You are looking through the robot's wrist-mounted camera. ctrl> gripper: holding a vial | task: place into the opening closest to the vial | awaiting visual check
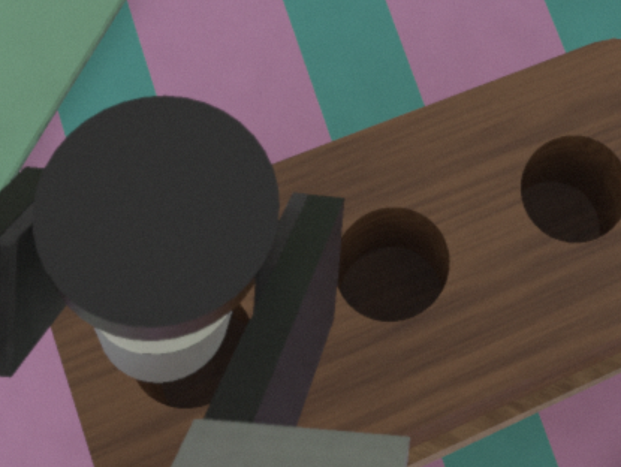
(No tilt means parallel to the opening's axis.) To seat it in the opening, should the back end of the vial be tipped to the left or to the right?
left
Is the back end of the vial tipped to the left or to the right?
right
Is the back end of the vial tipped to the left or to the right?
right
